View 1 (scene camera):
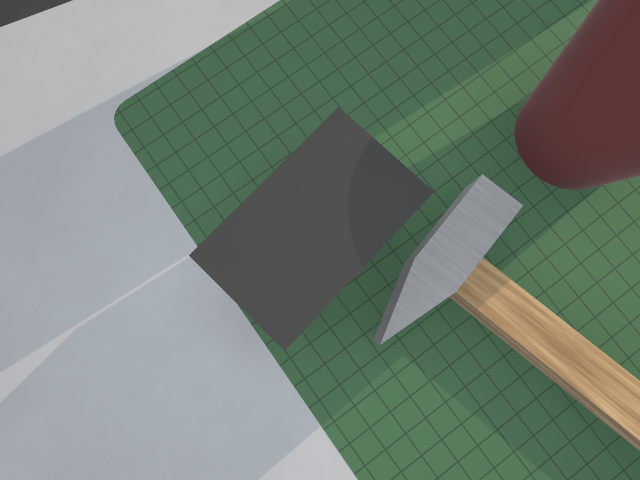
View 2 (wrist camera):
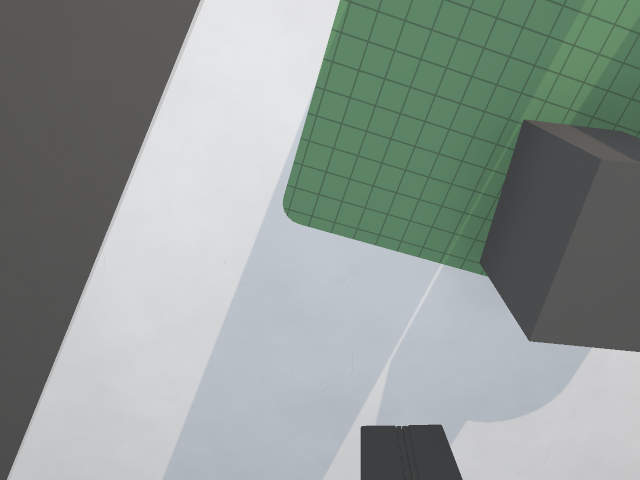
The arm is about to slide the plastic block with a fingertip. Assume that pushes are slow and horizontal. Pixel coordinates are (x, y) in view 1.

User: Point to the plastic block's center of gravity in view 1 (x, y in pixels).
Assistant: [314, 237]
